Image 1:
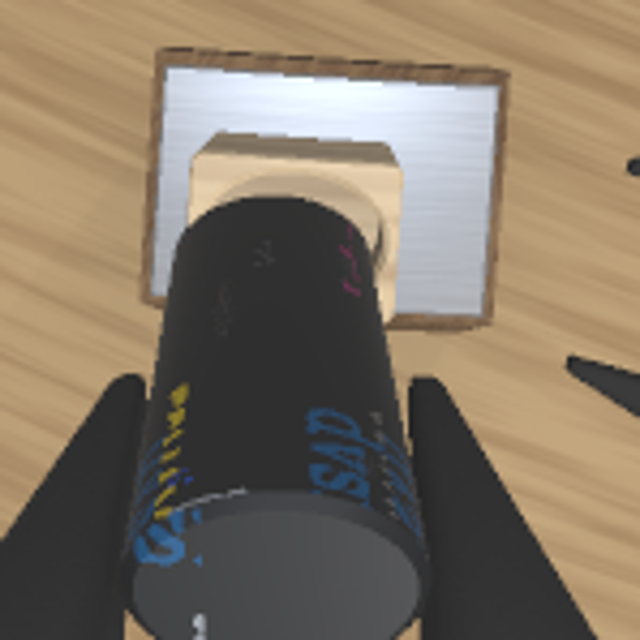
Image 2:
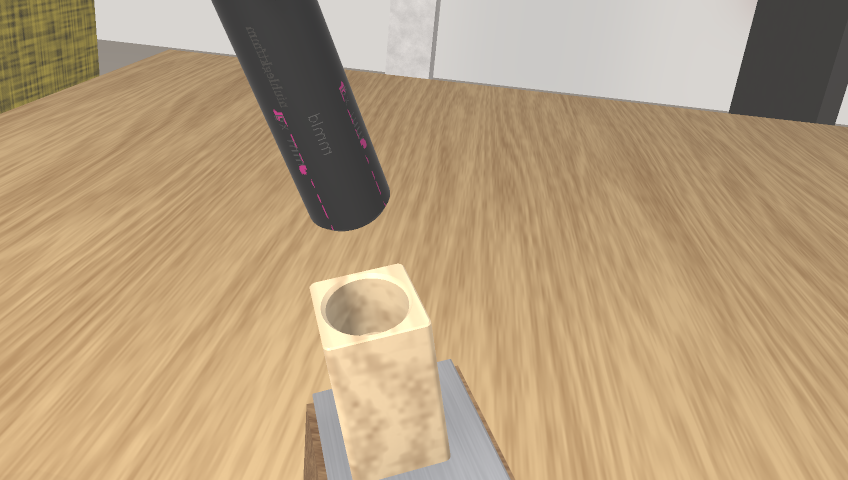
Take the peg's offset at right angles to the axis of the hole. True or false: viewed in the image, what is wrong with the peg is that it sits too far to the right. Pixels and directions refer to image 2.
True
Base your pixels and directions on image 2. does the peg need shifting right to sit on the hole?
no
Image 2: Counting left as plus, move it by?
1 mm
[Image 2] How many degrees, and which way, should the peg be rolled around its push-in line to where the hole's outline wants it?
4° clockwise.
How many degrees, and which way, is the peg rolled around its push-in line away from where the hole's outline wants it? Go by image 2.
4° counterclockwise.
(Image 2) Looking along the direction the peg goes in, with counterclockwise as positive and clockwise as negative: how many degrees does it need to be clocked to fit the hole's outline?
-4°
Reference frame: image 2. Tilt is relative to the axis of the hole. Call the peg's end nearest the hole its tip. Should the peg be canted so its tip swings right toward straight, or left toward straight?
Left
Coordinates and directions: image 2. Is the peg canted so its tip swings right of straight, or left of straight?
Right
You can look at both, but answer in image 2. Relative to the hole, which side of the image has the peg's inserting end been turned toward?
Right
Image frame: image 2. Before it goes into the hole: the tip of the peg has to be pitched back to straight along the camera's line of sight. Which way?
Toward the lens
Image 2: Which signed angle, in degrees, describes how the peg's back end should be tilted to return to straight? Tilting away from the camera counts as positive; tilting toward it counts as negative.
+4°
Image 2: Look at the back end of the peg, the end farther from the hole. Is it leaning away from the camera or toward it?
Toward it
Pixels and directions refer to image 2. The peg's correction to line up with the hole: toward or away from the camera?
Toward
